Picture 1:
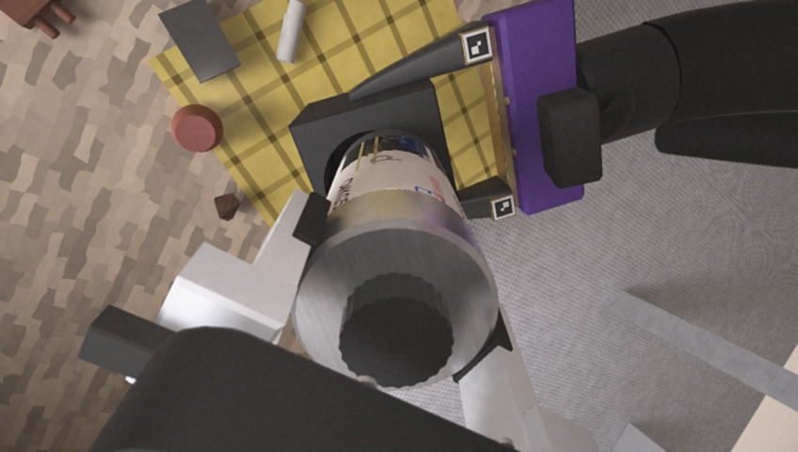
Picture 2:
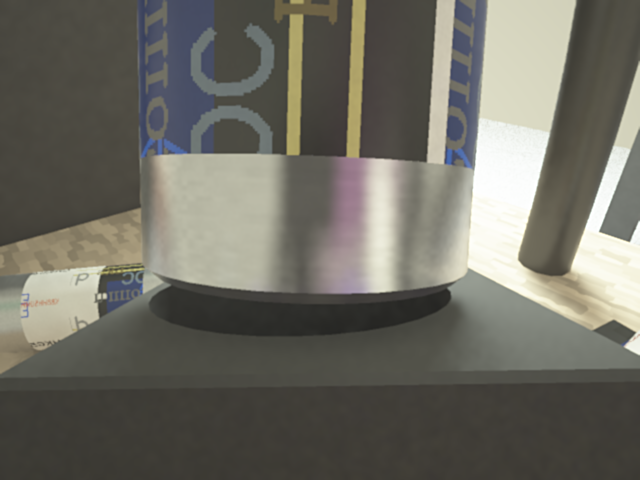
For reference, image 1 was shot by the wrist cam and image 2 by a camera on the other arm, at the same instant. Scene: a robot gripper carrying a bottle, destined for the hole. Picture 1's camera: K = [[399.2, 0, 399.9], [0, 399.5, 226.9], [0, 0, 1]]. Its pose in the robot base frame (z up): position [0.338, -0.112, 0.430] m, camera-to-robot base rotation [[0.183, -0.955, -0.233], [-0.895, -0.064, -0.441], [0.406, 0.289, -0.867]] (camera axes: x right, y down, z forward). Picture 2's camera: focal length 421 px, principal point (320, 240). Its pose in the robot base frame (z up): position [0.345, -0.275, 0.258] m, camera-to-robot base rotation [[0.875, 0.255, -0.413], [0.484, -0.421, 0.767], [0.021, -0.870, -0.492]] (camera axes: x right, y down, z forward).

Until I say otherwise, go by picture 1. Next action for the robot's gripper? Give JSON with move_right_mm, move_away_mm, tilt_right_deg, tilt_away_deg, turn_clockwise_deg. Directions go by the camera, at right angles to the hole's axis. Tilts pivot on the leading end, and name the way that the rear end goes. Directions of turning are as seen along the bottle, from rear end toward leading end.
{"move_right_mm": -8.3, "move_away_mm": 3.8, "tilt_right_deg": 0, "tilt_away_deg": 3, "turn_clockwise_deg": 0}
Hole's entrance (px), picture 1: (377, 183)
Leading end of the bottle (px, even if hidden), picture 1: (390, 181)
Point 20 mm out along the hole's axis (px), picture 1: (376, 195)
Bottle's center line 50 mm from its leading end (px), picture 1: (391, 212)
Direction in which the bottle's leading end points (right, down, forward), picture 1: [-0.03, -0.41, 0.91]
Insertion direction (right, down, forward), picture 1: [-0.04, -0.46, 0.89]
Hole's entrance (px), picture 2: (302, 288)
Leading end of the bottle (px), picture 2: (306, 265)
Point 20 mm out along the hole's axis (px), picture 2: (300, 201)
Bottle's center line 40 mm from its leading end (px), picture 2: (312, 65)
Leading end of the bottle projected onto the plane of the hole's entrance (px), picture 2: (307, 297)
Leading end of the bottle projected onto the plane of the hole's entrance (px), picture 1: (390, 177)
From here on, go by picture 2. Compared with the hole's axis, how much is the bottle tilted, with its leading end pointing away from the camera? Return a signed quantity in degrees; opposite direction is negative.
0
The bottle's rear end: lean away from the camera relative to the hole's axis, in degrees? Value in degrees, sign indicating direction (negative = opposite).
0
